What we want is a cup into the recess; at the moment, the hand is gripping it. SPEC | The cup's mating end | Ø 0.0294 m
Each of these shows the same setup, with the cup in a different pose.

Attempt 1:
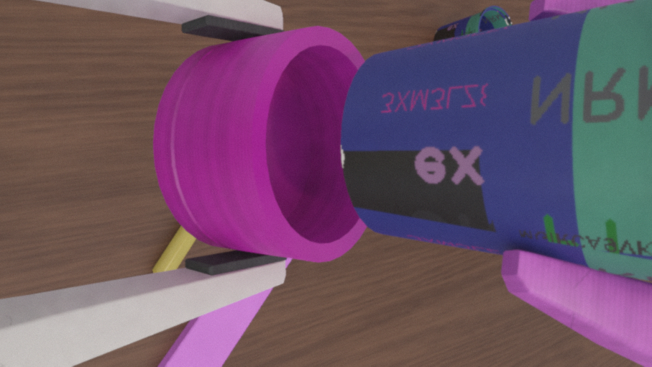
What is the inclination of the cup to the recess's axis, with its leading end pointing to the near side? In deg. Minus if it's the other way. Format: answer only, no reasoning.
0
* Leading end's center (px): (389, 143)
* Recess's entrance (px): (329, 144)
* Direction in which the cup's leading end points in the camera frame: [-0.78, 0.00, 0.63]

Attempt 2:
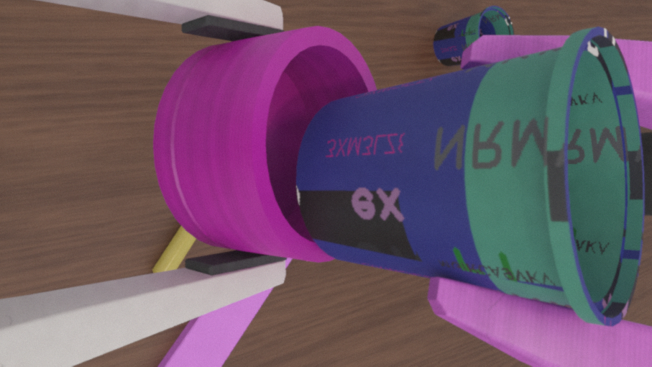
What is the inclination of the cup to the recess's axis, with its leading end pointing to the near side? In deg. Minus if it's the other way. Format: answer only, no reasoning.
-6
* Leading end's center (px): (351, 179)
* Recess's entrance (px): (329, 144)
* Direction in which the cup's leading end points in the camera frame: [-0.71, 0.04, 0.70]

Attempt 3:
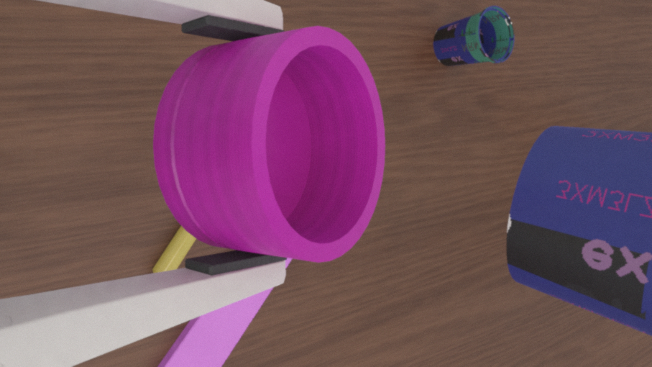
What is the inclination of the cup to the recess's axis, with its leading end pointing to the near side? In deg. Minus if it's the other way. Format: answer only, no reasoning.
-4
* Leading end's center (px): (539, 205)
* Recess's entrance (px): (329, 144)
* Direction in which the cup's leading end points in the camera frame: [-0.72, -0.18, 0.67]

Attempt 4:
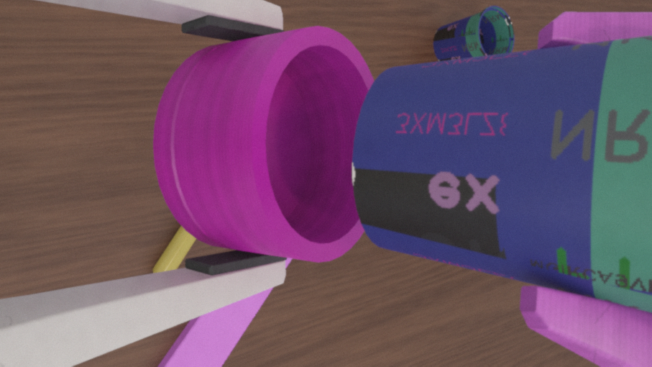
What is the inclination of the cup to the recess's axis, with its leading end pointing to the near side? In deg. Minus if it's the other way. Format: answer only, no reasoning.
2
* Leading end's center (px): (396, 158)
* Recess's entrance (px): (329, 144)
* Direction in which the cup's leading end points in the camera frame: [-0.80, -0.06, 0.59]

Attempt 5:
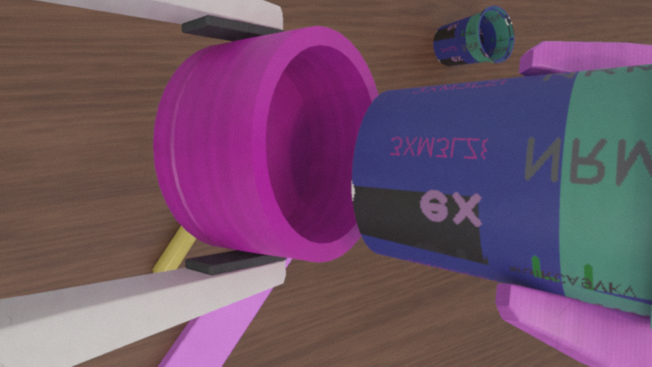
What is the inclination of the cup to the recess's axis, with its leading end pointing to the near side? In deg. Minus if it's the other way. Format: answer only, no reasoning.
3
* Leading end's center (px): (390, 172)
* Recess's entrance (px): (329, 144)
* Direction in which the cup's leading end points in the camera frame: [-0.82, -0.05, 0.58]
